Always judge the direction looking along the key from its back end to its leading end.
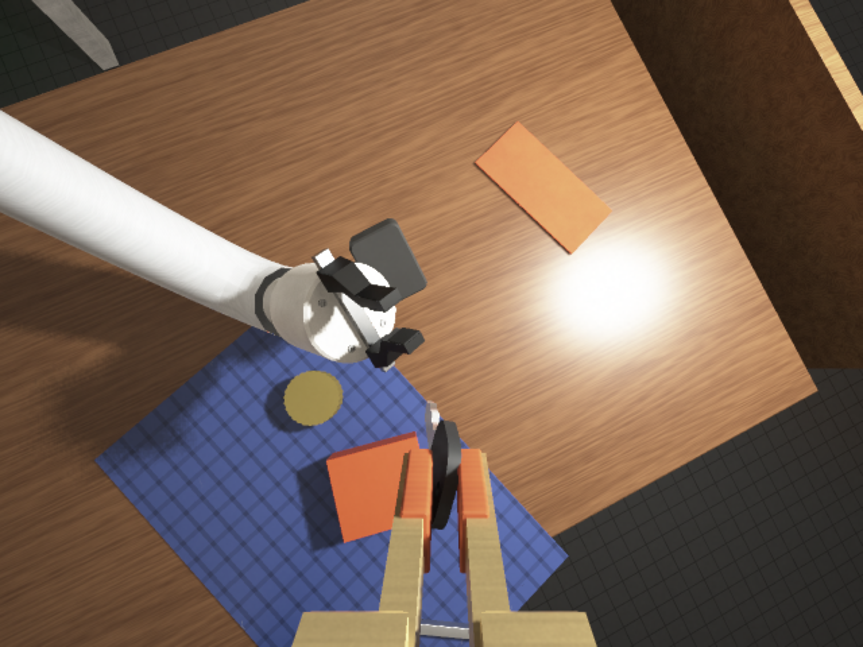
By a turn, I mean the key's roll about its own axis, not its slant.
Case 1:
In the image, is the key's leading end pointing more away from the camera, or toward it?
Away
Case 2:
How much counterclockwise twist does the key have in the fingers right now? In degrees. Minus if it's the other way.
-14
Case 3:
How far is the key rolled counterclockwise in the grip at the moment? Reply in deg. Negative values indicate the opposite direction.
-14
